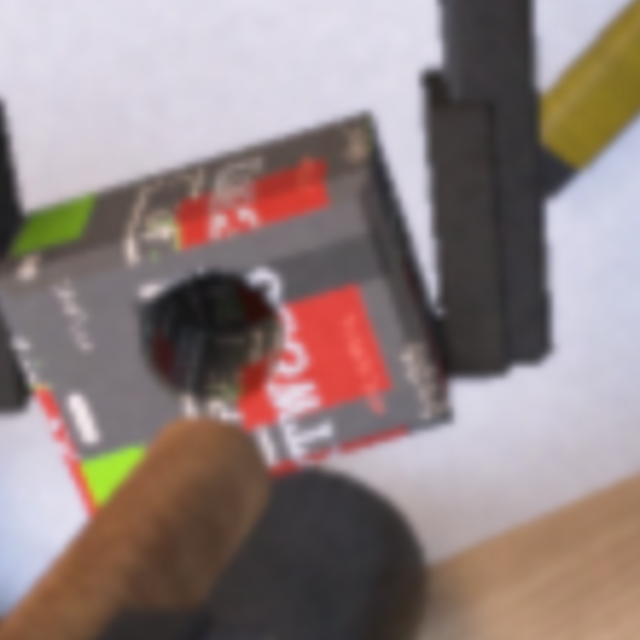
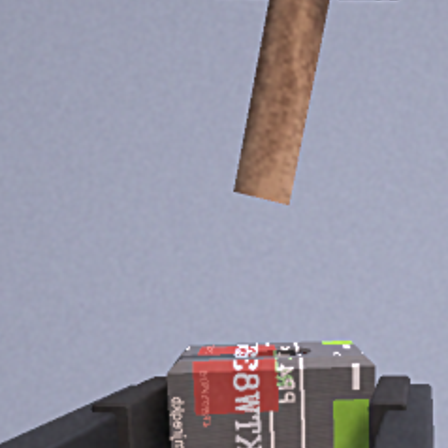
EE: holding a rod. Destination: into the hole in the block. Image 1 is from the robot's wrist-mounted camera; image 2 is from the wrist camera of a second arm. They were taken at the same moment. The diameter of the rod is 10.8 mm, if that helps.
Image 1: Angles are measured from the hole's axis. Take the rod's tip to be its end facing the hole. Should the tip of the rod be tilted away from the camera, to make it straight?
Yes
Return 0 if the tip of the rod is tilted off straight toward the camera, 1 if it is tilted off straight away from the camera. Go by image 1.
0
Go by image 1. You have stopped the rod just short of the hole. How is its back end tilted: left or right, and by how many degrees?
Left, 13°
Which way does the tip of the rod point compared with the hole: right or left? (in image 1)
Right
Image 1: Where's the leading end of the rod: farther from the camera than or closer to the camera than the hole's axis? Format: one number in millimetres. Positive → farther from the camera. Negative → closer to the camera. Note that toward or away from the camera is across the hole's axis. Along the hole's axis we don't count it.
0.4
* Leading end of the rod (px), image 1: (210, 473)
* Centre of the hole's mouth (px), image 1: (215, 340)
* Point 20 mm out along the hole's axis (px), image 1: (200, 418)
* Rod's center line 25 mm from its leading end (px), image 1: (109, 606)
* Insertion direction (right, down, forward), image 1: [-0.07, -0.45, 0.89]
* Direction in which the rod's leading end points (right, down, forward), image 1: [0.16, -0.45, 0.88]
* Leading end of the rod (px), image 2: (261, 198)
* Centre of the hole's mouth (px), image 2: (274, 351)
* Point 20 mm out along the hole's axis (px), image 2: (270, 251)
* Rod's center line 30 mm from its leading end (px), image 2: (291, 41)
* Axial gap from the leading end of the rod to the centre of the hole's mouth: 30.3 mm
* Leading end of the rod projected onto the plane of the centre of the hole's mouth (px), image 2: (267, 351)
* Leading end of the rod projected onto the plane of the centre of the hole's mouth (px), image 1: (232, 348)
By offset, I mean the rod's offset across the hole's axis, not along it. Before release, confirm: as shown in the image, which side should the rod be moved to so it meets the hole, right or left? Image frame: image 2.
Right
